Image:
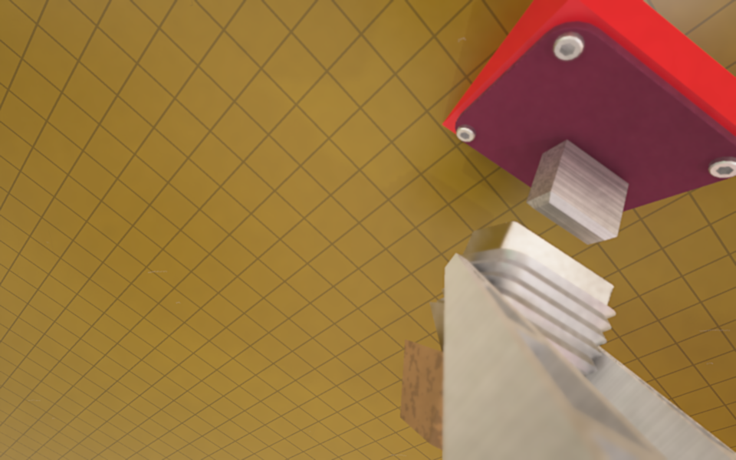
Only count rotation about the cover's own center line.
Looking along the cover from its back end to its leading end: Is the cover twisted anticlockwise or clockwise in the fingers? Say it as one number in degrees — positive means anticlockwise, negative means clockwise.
0
